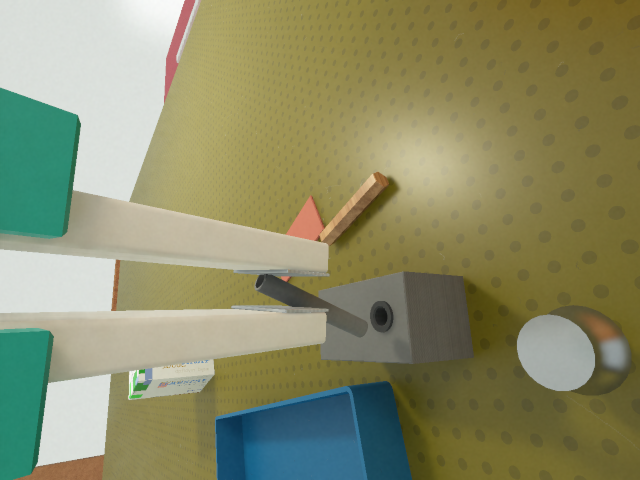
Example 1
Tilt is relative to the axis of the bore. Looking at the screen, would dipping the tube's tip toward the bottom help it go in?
No
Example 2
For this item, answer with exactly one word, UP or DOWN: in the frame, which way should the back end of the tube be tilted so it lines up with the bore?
DOWN
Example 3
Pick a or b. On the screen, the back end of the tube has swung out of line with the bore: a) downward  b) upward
b
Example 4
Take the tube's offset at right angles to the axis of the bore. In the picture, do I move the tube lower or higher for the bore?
Move it higher in the picture.
